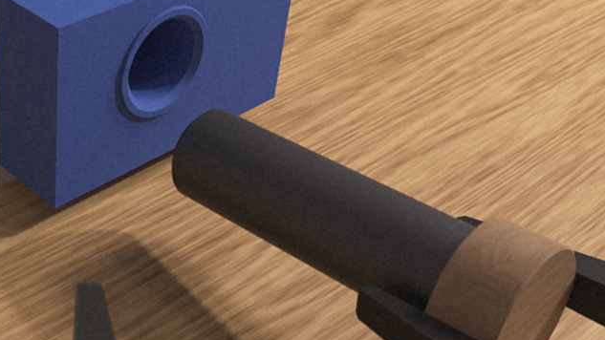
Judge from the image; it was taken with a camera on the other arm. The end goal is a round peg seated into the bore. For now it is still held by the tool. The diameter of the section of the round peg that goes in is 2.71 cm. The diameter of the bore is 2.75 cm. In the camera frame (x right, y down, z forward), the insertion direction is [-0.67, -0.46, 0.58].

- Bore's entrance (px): (166, 64)
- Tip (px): (200, 150)
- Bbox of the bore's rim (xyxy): [132, 21, 198, 105]
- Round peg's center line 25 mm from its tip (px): (267, 184)
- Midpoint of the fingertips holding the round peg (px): (408, 262)
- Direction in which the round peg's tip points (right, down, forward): [-0.67, -0.37, 0.64]
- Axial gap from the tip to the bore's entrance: 24 mm
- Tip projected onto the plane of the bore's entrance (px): (142, 113)
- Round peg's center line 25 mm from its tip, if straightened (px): (266, 192)
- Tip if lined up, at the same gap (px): (225, 98)

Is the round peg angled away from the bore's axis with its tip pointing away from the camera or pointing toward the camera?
Away

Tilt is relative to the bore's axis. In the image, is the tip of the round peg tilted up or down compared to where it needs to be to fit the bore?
down
